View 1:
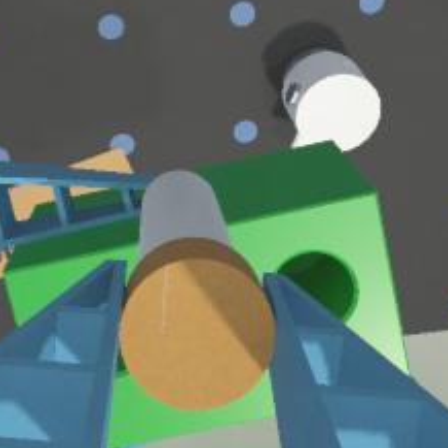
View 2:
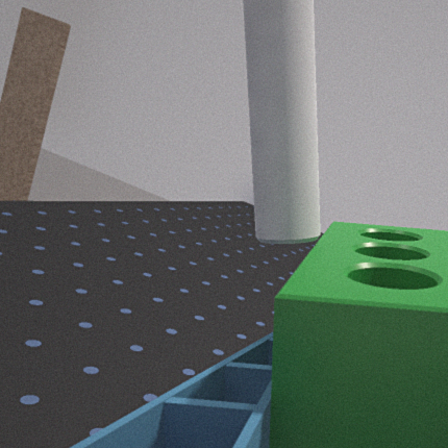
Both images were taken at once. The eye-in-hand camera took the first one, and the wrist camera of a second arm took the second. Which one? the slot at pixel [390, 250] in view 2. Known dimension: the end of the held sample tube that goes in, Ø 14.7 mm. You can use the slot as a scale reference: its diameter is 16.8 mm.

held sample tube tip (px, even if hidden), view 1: (179, 206)
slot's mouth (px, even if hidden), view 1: (208, 315)
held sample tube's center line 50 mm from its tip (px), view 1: (189, 275)
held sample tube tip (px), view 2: (288, 239)
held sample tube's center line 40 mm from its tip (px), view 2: (280, 55)
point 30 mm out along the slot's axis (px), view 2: (403, 116)
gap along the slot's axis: 1 mm
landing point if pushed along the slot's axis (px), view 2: (288, 242)
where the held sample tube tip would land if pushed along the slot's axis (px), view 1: (179, 205)
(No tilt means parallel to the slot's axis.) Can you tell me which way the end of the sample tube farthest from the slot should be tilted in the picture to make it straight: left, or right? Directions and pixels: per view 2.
Right
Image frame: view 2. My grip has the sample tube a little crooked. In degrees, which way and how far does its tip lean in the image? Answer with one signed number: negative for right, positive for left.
-5.0°
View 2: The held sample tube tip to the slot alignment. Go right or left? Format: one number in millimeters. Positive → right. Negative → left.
24
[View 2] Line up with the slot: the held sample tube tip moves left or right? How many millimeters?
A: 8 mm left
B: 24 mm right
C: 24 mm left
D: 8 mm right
B
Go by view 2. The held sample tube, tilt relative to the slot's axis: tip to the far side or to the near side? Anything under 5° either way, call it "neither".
neither
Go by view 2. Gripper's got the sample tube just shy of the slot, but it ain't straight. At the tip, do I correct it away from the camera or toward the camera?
Away
